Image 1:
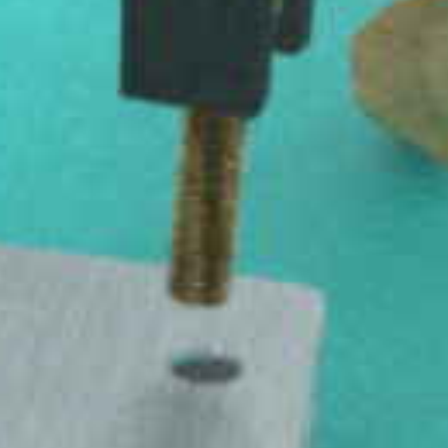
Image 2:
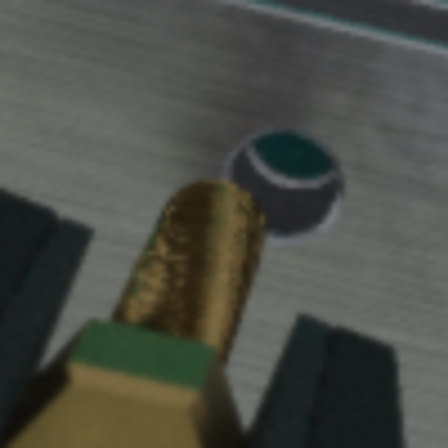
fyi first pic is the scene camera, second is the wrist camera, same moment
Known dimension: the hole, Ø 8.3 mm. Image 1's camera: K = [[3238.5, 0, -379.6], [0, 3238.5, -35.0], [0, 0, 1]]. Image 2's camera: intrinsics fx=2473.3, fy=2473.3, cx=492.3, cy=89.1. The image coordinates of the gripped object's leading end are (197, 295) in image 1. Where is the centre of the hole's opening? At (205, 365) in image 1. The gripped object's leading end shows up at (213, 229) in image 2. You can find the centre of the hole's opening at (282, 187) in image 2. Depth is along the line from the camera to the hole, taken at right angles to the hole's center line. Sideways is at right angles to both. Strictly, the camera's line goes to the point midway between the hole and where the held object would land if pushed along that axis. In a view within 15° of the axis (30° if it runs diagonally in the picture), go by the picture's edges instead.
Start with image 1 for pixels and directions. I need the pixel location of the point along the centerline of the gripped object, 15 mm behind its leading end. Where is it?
(208, 186)
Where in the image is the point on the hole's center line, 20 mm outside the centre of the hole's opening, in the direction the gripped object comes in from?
(217, 220)
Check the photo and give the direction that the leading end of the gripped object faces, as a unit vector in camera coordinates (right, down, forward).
[-0.01, 0.92, 0.39]
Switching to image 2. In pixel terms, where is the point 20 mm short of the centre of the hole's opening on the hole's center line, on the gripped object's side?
(253, 273)
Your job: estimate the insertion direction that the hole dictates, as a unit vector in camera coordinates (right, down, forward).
[0.01, -0.25, 0.97]
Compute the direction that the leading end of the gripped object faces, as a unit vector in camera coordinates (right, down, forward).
[0.01, -0.24, 0.97]
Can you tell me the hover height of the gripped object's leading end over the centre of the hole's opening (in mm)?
7.5
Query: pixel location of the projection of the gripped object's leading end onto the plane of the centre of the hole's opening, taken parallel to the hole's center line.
(225, 198)
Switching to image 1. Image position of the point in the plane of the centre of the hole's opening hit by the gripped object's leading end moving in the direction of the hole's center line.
(193, 348)
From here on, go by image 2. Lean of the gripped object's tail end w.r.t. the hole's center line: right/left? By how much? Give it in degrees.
0°
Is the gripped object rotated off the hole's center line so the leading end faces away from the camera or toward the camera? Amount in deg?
1° away
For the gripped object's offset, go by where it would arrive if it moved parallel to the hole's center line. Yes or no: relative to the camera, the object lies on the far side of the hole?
Yes
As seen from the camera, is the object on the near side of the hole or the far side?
far
